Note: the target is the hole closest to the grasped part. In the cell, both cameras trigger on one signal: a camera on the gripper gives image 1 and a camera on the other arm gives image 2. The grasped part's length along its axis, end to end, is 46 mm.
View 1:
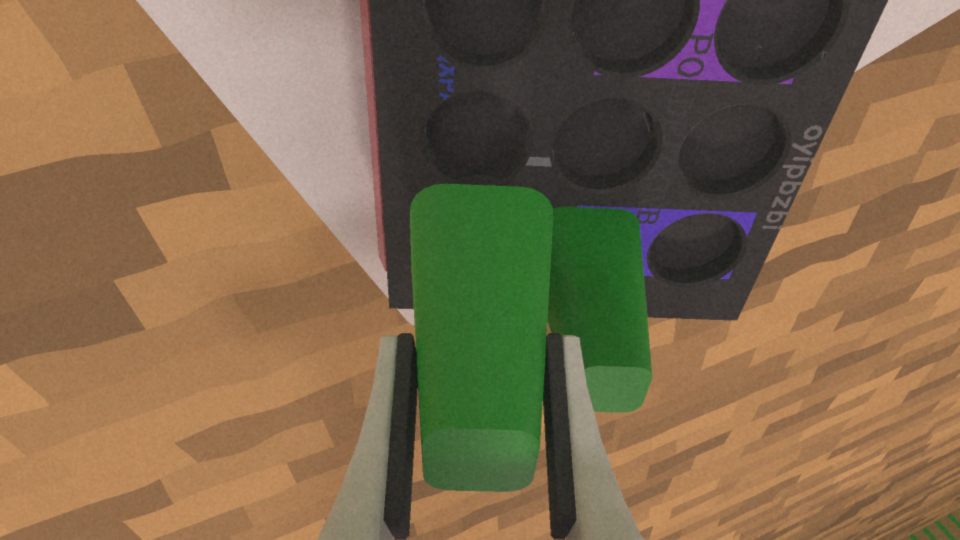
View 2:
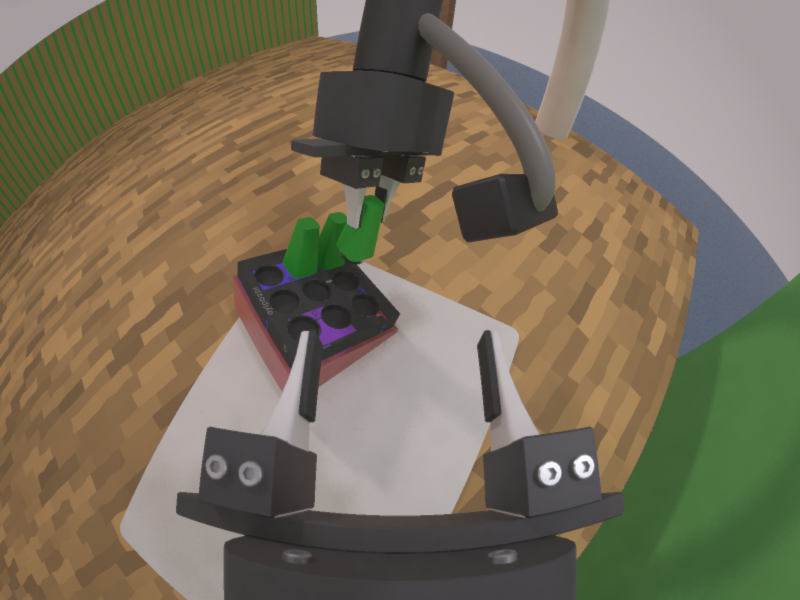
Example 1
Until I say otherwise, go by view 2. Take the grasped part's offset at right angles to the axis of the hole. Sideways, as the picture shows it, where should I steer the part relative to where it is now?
Further right
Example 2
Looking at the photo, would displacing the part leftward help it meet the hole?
No
